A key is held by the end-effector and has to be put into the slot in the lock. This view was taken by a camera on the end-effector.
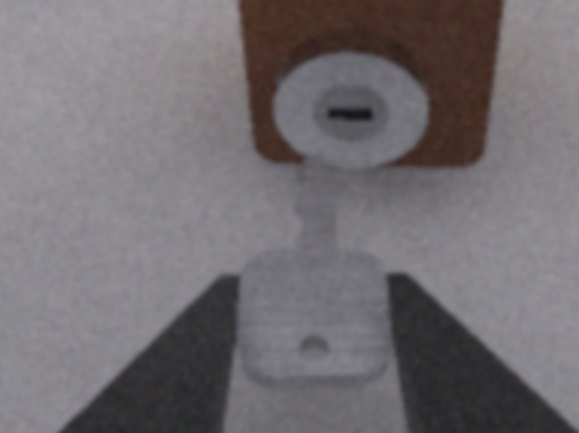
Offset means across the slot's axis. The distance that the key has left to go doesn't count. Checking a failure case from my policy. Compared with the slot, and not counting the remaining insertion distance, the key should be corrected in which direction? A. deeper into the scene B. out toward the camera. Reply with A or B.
B

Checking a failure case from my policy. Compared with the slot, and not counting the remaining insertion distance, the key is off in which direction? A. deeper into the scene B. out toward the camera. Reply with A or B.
A

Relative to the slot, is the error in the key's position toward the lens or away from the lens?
Away from the lens

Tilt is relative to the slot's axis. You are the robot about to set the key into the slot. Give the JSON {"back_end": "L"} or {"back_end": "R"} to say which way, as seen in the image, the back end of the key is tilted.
{"back_end": "R"}

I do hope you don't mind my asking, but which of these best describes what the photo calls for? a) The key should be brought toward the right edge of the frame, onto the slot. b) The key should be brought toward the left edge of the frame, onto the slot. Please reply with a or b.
a
